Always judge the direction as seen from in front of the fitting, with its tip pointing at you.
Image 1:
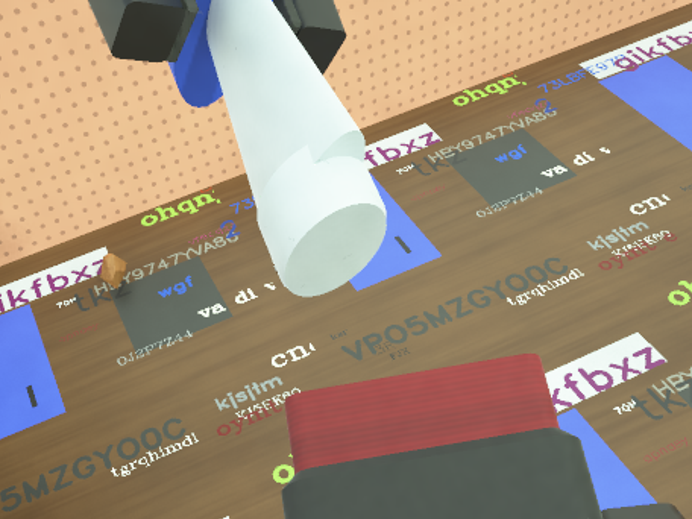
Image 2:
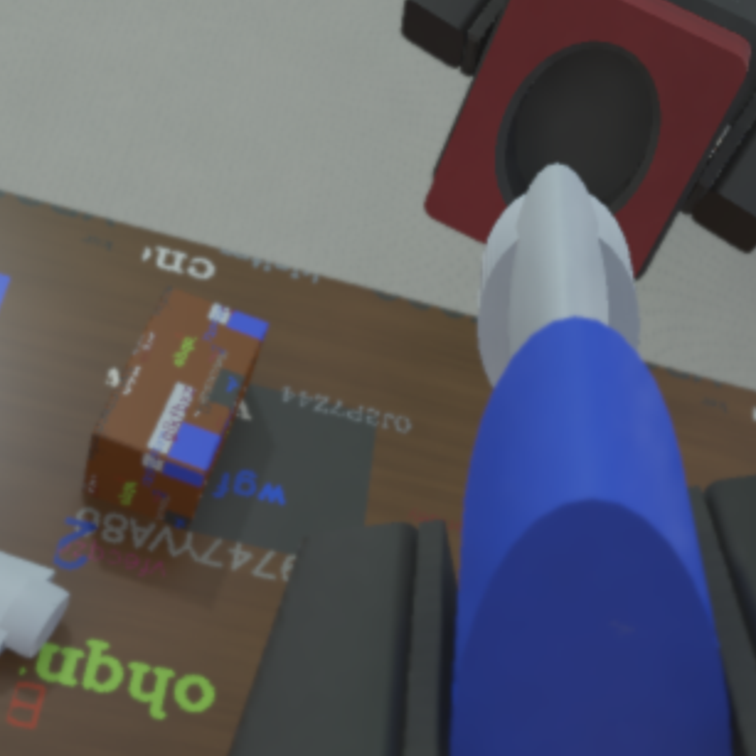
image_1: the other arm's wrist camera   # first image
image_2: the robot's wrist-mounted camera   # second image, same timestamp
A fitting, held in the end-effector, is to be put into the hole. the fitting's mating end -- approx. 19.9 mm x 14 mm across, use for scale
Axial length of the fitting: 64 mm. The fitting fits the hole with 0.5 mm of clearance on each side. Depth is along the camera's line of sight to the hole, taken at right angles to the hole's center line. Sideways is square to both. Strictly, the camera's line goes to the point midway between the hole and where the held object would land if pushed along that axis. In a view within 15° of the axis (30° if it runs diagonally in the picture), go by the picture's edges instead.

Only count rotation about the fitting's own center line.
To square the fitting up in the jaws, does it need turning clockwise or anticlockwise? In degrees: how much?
Clockwise, 7 degrees
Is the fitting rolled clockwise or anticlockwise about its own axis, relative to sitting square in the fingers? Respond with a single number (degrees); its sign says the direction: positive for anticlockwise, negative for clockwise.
7
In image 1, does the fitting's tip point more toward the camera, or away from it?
Toward
